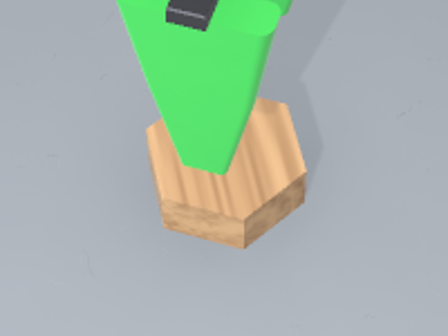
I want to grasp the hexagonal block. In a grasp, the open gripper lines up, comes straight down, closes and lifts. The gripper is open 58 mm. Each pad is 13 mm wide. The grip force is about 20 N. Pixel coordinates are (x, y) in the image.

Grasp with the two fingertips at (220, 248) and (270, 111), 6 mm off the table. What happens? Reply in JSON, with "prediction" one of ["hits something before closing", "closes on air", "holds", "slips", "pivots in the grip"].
{"prediction": "holds"}
